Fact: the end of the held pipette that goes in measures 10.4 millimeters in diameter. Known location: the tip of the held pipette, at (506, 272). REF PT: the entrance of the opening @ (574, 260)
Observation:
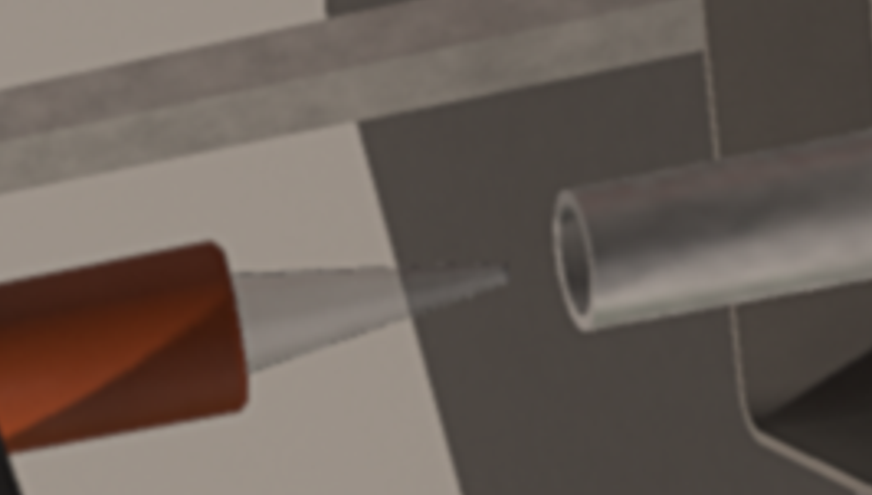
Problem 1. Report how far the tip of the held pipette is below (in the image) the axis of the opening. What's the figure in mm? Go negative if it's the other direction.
-0.1

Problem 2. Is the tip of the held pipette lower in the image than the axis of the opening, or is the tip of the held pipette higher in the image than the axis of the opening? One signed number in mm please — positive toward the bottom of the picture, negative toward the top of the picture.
-0.1

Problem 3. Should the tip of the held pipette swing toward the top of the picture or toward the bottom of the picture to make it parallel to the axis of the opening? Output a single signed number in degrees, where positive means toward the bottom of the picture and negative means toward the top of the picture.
0

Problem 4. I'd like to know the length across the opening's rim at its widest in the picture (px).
112

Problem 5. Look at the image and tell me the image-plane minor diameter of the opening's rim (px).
28

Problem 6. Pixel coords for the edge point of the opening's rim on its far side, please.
(561, 262)

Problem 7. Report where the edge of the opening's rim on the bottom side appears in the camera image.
(582, 315)

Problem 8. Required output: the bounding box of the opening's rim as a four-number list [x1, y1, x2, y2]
[558, 205, 590, 315]

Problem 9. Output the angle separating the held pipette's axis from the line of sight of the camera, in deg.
79

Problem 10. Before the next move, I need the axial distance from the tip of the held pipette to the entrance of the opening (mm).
6.3

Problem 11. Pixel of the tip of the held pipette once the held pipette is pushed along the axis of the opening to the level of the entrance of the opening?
(573, 259)

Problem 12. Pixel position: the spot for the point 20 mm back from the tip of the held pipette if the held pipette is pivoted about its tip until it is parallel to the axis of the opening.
(298, 311)

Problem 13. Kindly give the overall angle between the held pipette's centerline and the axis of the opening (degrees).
0
